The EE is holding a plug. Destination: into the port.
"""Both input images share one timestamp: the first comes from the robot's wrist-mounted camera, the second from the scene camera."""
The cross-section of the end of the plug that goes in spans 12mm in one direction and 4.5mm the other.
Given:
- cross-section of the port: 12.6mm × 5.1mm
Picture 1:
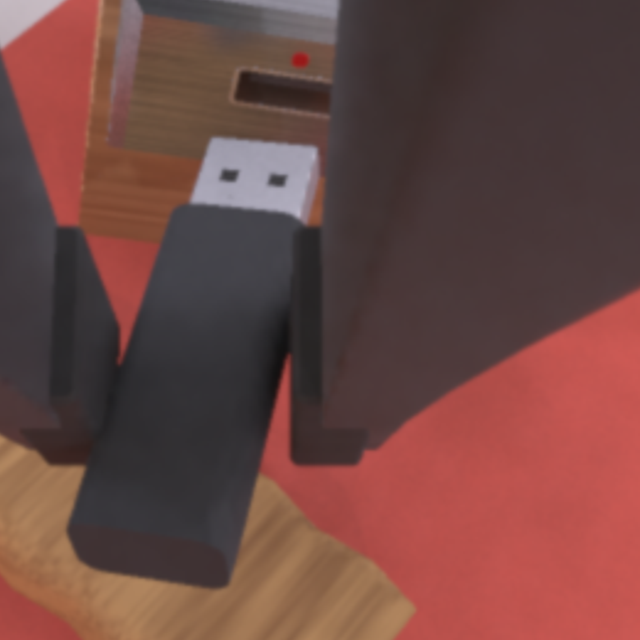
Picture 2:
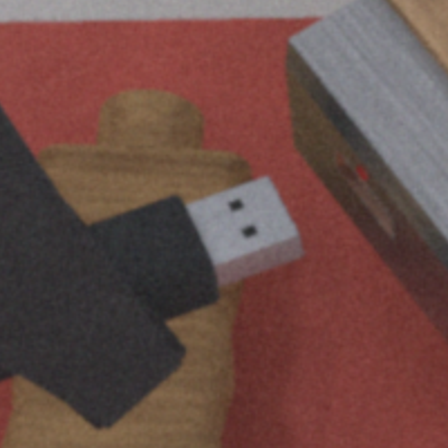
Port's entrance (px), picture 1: (289, 93)
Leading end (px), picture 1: (265, 155)
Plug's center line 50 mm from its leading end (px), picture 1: (150, 549)
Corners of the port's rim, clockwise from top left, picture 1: (240, 68), (348, 85), (337, 116), (232, 100)
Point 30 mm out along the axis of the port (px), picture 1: (292, 307)
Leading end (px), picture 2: (286, 215)
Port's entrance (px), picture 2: (364, 192)
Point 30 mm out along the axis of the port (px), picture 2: (170, 311)
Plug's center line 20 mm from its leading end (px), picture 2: (141, 267)
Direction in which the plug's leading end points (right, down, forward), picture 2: [0.92, -0.34, 0.17]
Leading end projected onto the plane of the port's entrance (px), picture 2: (351, 175)
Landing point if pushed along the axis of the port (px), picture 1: (265, 87)
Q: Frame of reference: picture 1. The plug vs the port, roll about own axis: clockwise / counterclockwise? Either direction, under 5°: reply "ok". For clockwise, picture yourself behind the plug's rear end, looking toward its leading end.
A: Counterclockwise
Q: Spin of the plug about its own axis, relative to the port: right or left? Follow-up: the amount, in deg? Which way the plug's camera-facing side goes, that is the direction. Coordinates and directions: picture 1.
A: Left, 16°
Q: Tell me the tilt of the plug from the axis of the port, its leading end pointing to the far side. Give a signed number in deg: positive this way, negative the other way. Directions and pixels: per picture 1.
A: +4
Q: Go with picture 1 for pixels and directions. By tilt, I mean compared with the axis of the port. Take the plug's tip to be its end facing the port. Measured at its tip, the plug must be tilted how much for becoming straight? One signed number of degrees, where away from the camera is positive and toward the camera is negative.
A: -4°
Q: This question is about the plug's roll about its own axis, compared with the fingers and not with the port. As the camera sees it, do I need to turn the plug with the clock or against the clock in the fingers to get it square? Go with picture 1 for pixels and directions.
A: with
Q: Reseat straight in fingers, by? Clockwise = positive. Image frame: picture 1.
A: +4°
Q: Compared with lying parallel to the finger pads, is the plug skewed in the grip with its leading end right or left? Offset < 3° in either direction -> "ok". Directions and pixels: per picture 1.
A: Right
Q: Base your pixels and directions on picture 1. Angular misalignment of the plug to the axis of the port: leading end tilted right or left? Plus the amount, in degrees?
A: Right, 12°
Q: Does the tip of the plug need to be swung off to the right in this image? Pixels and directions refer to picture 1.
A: No.
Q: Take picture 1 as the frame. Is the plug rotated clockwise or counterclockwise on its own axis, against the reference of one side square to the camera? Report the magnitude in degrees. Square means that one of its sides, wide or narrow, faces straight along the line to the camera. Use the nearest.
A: Counterclockwise, 16°
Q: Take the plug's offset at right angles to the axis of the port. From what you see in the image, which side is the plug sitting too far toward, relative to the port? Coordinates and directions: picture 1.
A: The left
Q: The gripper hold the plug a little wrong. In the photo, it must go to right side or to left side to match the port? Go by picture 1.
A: Right side
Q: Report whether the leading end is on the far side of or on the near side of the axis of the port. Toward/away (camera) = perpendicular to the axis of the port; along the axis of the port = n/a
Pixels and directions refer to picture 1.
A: Near side
